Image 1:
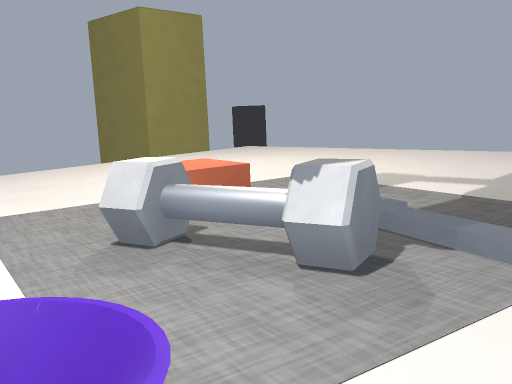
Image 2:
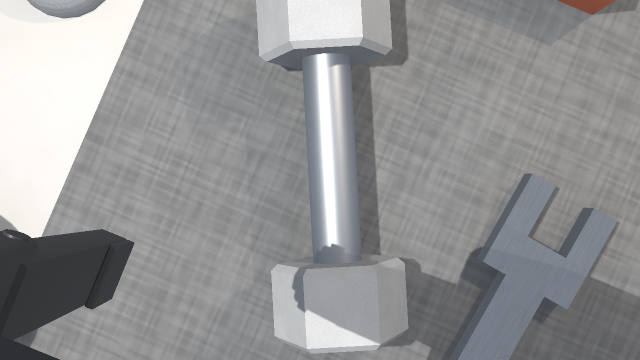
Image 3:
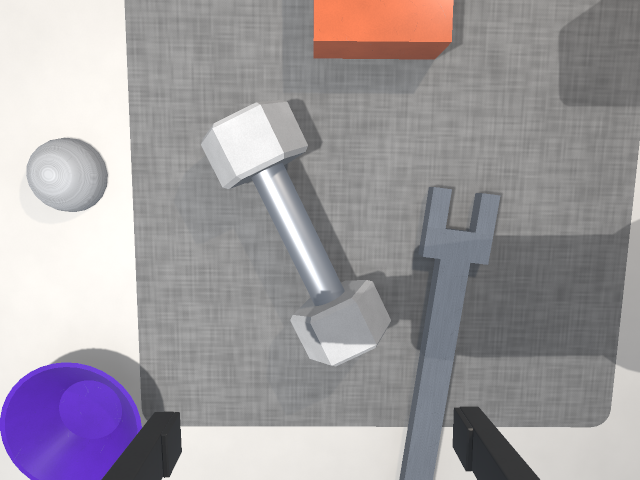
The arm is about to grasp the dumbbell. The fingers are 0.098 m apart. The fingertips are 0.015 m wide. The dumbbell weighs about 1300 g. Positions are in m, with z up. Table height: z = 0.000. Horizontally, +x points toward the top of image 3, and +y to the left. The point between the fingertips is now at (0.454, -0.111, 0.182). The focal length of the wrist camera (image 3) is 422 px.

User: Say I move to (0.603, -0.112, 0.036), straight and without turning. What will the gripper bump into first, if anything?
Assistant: The dumbbell

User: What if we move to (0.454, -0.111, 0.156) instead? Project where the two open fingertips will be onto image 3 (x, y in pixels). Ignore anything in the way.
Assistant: (200, 396) and (432, 392)

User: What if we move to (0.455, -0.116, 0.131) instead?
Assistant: (225, 369) and (429, 366)
